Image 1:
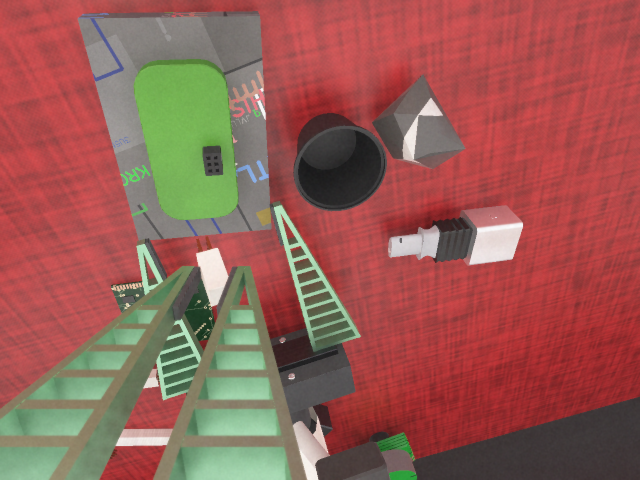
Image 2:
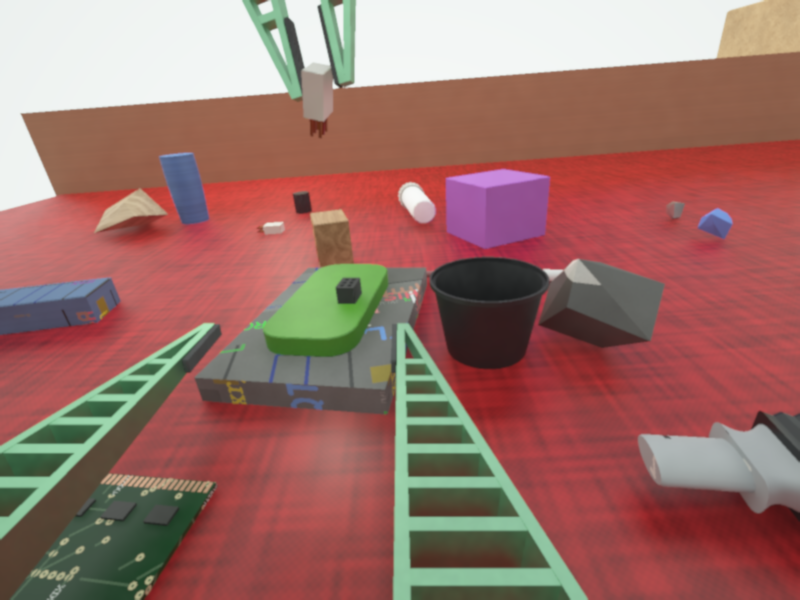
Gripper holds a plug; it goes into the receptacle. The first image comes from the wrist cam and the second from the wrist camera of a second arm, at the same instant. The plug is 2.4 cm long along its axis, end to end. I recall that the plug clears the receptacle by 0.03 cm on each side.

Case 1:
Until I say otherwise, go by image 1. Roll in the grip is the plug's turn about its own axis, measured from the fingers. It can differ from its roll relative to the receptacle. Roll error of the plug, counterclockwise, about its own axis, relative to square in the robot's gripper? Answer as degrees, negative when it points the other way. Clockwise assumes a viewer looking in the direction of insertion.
-7
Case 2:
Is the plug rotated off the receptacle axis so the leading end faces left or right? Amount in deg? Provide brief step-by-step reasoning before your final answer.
Leading end at (203, 244)
20 mm back along its center line: (217, 285)
If it were straight, that would be at (201, 278)
The difference has a component of 15.9 px right
At about 2.89 px/mm, that's 15.9 / 2.89 = 5.5 mm
Its back end leans asin(5.5 / 20) = 16° that way, so its leading end points left
=> left, 16°
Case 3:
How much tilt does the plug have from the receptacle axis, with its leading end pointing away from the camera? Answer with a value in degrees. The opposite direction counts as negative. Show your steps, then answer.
If it were straight, the plug would be seen about 37° from end-on
It's seen about 53° from end-on
Its back end leans 53 - 37 = 16° away from the camera, so its leading end points towards the camera
=> -16
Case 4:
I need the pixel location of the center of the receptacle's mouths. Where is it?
(213, 164)
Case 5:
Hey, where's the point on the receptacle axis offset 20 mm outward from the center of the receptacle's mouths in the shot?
(212, 184)
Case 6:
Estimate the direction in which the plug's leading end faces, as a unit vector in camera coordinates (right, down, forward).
[-0.40, -0.75, 0.52]
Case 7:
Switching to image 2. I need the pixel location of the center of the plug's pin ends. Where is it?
(319, 133)
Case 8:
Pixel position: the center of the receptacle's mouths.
(347, 282)
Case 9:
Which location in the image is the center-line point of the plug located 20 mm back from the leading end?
(317, 80)
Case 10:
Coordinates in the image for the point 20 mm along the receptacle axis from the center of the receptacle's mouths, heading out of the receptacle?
(342, 242)
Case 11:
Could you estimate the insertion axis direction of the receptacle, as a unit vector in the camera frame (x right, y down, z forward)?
[0.07, 0.90, 0.43]
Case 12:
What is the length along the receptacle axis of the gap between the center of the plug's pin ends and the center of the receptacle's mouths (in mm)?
66.2 mm
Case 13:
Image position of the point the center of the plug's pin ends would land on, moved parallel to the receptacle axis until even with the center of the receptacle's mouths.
(340, 282)
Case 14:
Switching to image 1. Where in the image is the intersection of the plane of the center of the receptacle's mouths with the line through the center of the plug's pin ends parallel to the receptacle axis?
(205, 165)
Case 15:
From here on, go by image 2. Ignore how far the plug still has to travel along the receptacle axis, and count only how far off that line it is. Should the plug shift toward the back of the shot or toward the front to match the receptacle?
Toward the front
